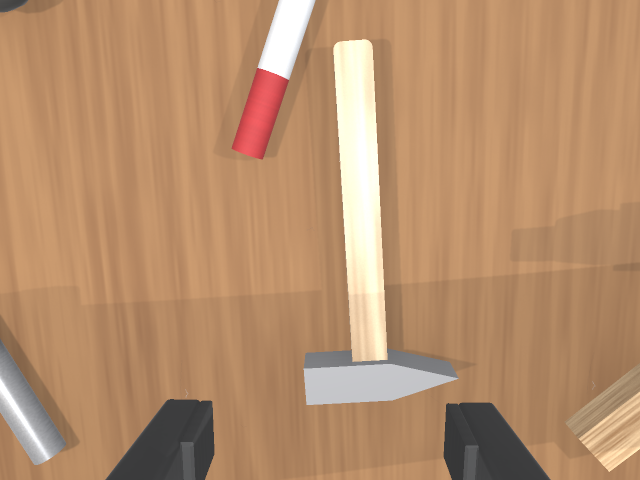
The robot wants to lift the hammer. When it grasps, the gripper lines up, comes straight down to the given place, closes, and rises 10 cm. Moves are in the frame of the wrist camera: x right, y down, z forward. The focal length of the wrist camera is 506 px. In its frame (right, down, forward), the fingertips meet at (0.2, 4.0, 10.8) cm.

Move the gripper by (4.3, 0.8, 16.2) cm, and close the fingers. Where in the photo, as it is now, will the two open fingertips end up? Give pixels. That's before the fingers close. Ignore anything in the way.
(358, 330) and (450, 331)

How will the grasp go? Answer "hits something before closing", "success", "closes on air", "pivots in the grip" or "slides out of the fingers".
hits something before closing
